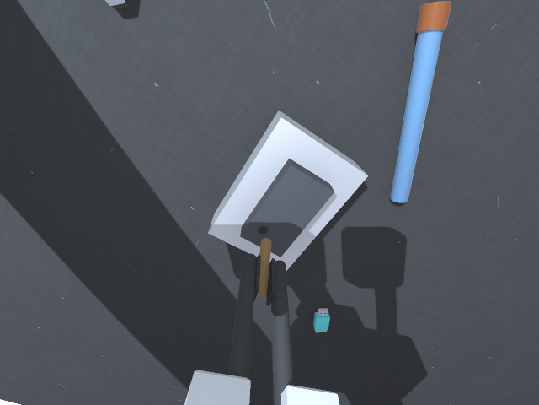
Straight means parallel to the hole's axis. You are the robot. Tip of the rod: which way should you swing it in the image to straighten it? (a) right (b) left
b
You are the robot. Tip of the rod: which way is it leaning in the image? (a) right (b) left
a
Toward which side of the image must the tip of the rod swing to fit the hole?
Left
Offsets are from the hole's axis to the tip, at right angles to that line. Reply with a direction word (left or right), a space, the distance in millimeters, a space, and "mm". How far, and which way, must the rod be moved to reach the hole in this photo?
left 1.6 mm
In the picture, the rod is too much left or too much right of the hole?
Too much right
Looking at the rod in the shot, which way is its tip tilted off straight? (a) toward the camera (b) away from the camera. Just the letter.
a
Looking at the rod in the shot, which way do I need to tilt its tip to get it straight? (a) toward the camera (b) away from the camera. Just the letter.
b
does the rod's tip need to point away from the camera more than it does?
yes
